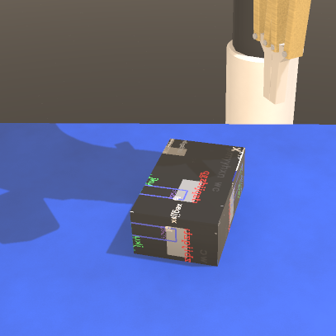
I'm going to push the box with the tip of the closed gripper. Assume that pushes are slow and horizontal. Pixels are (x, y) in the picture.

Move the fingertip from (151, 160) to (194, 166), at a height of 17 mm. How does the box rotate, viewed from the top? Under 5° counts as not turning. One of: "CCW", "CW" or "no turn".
CW
